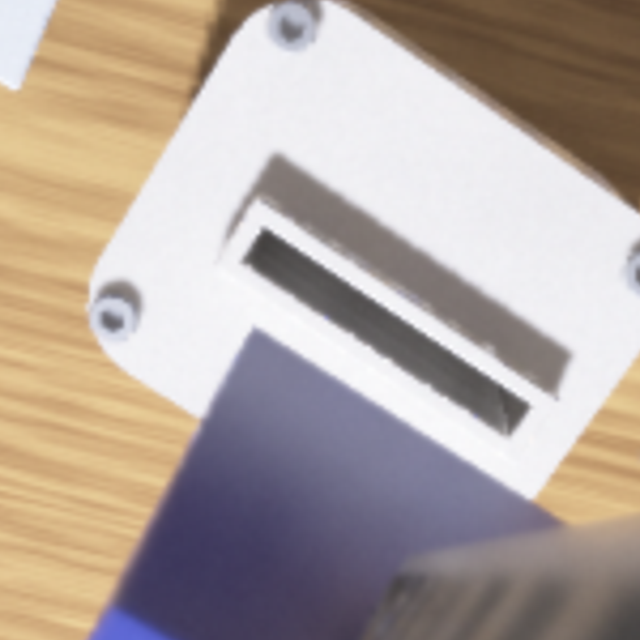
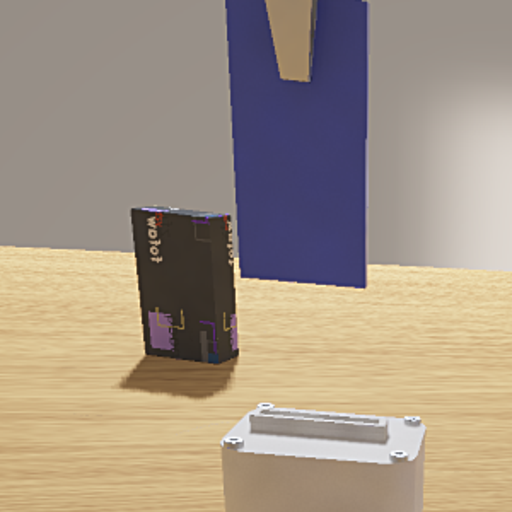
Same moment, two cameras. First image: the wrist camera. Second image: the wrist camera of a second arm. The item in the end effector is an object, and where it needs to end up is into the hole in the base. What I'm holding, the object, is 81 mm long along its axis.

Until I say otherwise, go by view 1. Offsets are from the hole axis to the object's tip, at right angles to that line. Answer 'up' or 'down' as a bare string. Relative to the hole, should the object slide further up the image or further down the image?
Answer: up
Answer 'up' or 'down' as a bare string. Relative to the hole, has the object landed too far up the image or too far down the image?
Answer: down
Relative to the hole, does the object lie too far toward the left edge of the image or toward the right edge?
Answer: It lies too far toward the right edge.
